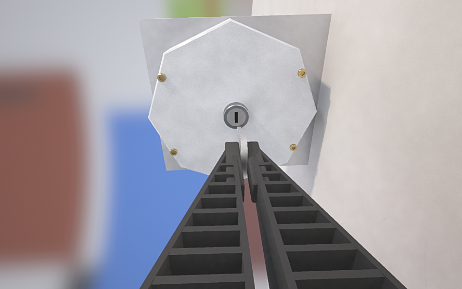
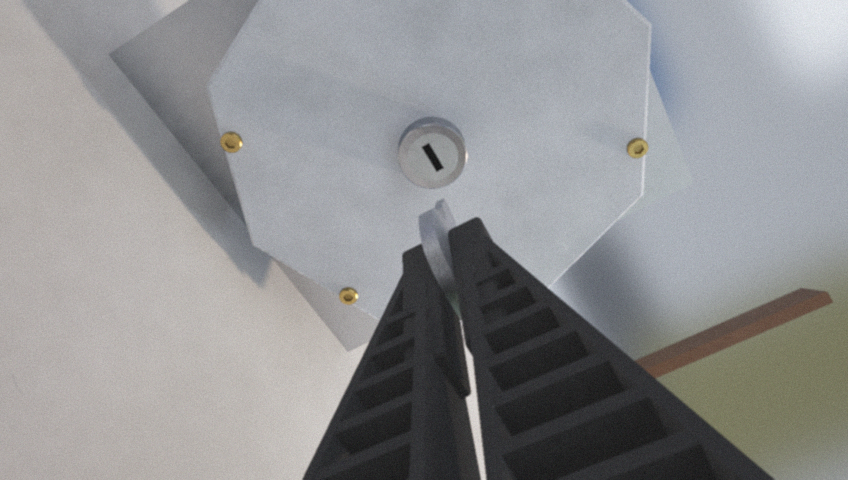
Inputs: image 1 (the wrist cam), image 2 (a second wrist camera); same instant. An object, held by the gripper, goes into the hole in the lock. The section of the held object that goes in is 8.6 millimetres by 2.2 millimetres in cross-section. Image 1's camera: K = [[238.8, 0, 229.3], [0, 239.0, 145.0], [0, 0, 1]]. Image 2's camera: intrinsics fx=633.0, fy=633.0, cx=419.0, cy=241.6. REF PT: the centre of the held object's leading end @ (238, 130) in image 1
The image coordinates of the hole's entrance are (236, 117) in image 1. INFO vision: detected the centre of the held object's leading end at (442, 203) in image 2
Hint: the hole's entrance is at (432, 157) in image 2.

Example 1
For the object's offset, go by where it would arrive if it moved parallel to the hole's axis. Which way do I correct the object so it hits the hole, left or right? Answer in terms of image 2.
left

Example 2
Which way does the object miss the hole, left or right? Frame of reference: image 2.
right

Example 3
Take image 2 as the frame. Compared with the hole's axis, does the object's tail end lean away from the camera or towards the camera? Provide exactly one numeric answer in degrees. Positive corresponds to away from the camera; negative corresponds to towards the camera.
+1

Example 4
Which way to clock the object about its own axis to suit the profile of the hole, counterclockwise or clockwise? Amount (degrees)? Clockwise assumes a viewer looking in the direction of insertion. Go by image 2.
counterclockwise, 2°

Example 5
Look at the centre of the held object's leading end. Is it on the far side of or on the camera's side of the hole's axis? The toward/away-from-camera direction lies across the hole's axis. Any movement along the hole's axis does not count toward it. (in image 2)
far side

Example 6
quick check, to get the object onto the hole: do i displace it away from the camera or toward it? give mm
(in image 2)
toward the camera, 1.6 mm

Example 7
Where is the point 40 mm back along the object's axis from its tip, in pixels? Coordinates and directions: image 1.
(243, 163)

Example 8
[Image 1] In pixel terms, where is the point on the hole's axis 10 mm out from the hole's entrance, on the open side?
(237, 122)

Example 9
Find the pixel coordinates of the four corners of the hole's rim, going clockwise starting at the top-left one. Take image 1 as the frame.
(234, 112), (237, 111), (237, 122), (234, 122)

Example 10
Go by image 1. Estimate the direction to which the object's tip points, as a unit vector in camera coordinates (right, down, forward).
[-0.03, -0.47, 0.88]

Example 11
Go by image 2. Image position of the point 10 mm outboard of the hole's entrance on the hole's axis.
(434, 170)

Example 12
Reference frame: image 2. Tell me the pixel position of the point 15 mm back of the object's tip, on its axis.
(447, 232)

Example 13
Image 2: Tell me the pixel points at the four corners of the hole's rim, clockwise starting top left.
(421, 146), (429, 142), (444, 168), (436, 172)

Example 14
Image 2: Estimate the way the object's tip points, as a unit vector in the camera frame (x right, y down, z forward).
[-0.05, -0.49, 0.87]

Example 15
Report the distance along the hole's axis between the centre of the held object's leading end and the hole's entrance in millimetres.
27.9 mm

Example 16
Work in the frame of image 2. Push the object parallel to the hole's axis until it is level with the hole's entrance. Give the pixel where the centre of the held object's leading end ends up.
(436, 162)

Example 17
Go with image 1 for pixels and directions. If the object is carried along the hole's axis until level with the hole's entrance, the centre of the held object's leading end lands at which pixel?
(236, 115)
